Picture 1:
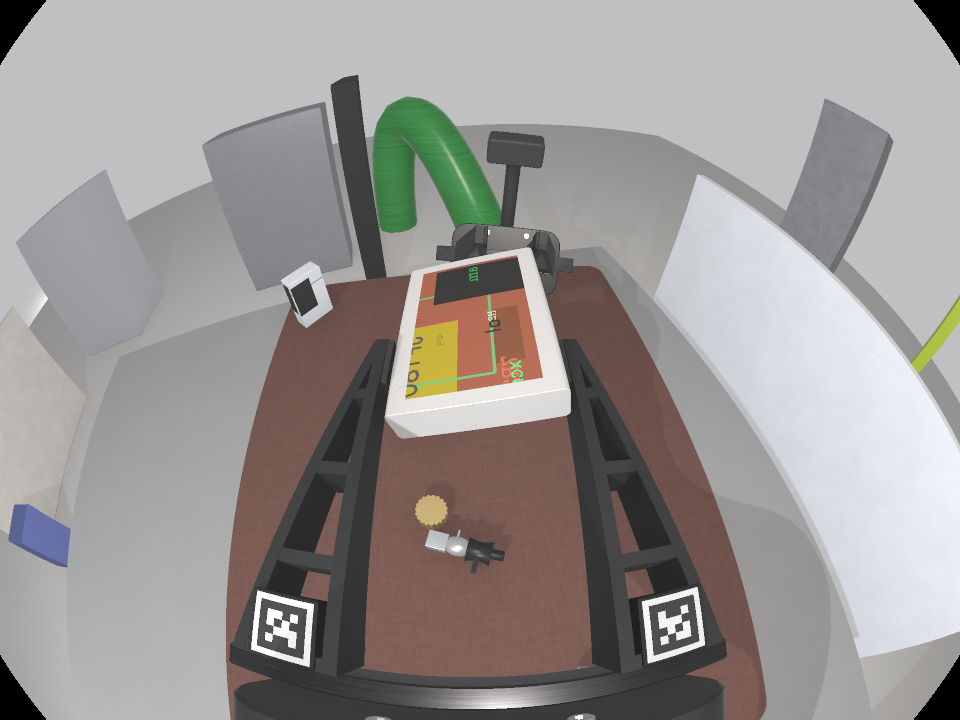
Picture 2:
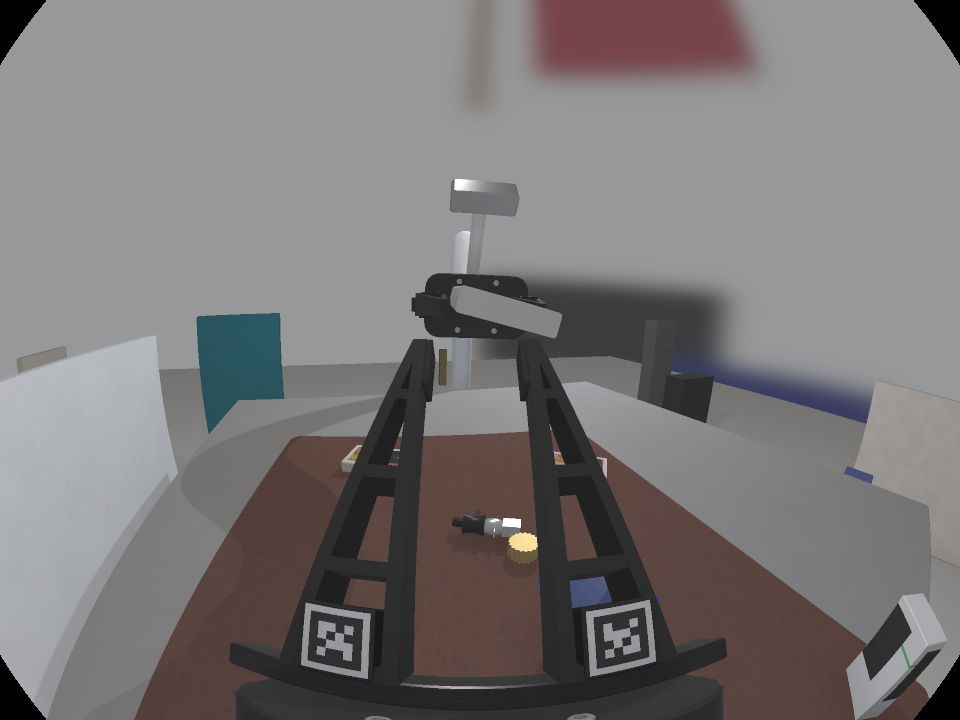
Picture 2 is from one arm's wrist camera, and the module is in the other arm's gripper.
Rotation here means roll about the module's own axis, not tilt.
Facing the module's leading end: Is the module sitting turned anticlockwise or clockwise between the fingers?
Clockwise

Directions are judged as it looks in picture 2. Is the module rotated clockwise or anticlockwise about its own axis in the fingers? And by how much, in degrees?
13° clockwise

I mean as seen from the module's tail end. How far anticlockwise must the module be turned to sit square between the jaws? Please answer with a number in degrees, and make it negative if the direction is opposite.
-13
